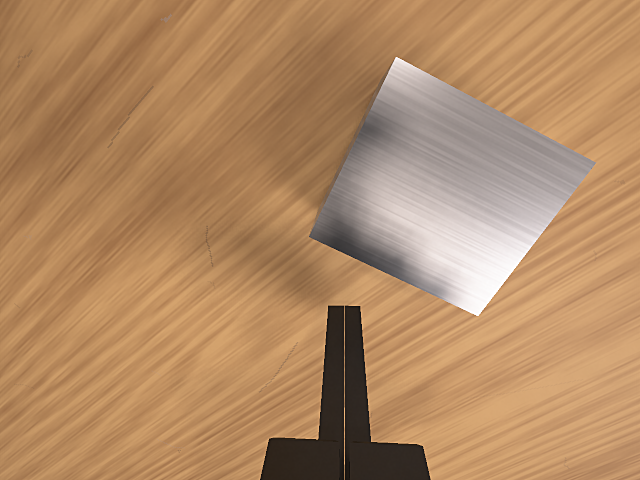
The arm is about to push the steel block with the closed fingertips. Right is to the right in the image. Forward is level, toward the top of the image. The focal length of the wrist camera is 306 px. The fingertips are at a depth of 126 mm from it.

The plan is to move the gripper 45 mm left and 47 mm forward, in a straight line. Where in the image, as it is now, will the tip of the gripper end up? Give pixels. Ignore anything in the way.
[225, 212]

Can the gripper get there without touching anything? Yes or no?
Yes
